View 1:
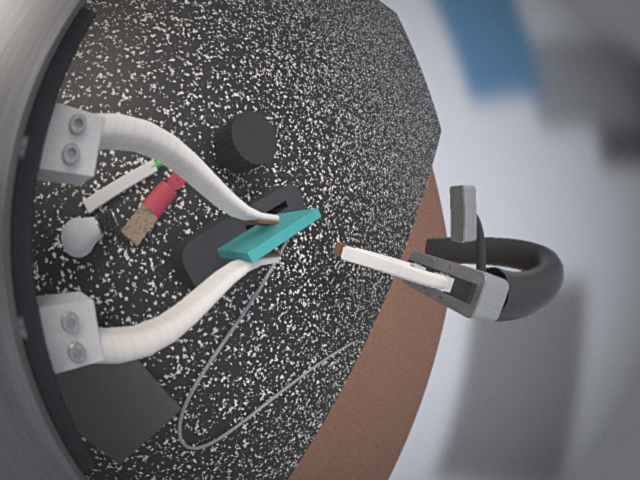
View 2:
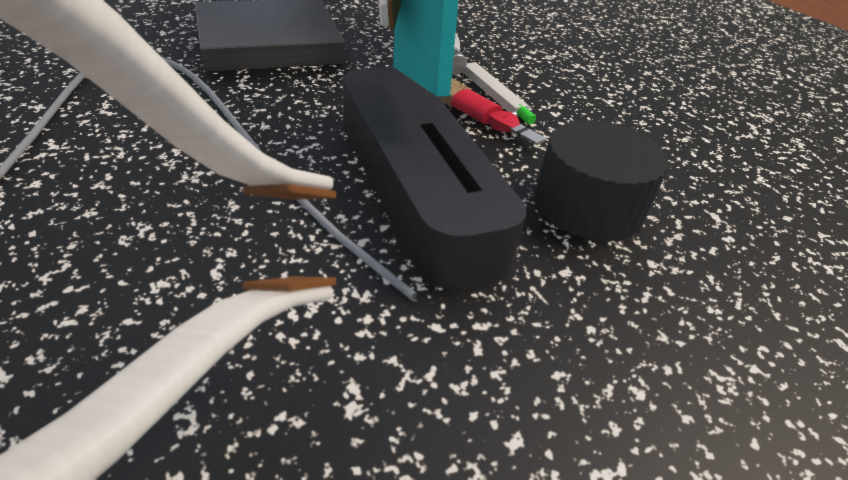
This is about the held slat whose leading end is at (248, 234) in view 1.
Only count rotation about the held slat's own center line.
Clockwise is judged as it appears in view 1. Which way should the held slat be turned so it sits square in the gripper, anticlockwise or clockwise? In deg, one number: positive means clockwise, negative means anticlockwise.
29
